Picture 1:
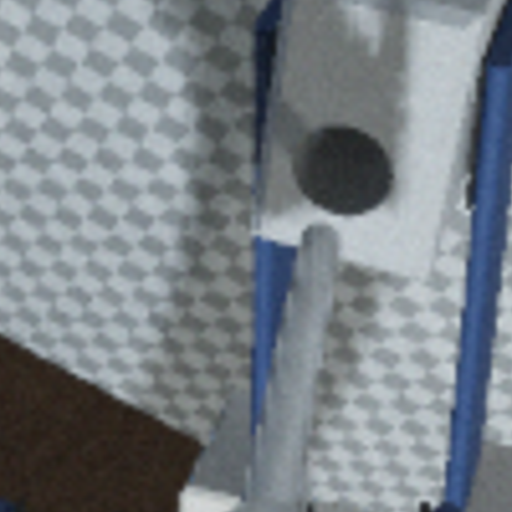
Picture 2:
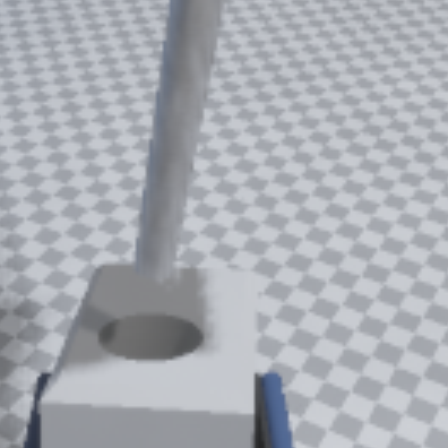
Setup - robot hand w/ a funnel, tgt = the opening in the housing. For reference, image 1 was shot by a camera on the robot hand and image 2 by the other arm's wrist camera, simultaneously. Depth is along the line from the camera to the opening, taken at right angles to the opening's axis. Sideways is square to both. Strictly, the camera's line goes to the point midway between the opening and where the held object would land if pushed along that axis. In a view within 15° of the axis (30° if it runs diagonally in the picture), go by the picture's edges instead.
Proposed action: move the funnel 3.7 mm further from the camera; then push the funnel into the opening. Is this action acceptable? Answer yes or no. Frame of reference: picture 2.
No. Tilt the funnel's rear end 8° to the left and 9° further from the camera, pivoting on its tip. Then make that move, and slide it straight in.
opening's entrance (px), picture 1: [341, 171]
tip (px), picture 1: [321, 237]
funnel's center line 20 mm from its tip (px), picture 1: [299, 350]
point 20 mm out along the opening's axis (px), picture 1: [300, 249]
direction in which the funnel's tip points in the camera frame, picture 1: [0.16, -0.61, 0.78]
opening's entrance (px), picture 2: [150, 336]
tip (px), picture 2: [153, 268]
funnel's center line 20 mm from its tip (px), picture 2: [177, 119]
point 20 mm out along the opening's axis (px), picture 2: [151, 188]
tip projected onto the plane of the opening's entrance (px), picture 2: [152, 349]
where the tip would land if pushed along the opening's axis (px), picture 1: [342, 195]
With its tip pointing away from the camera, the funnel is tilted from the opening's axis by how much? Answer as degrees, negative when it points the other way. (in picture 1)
-6
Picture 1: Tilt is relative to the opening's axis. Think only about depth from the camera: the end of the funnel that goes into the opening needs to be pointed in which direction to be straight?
Away from the camera
